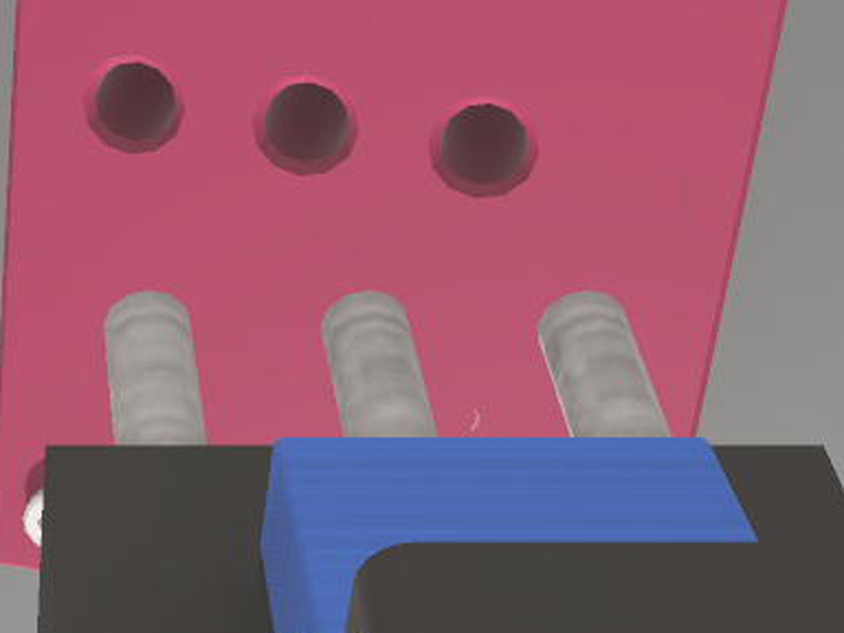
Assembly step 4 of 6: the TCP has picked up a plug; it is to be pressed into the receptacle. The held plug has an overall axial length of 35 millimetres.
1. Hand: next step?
Tilt the plug's rear end 18° left and 10° towards the camera, pivoting on its leading end. Move the plug 7.1 mm left and 1.9 mm away from the camera. Then slide it straight in.
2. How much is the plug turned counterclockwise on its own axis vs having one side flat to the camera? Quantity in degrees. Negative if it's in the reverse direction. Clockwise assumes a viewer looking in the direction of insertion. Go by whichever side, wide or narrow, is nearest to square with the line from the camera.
-17
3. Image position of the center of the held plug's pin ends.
x=363, y=324
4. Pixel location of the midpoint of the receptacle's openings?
x=305, y=126
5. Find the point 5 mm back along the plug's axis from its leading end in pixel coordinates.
x=377, y=382
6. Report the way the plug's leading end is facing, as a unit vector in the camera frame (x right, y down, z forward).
[0.00, -0.64, 0.77]
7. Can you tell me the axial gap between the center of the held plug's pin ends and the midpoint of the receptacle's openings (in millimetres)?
32.3
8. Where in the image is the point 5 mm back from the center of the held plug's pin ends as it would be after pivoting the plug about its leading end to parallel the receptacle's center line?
x=353, y=362
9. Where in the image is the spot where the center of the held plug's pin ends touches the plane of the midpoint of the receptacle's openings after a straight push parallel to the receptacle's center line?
x=414, y=131
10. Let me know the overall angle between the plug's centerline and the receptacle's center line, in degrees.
21
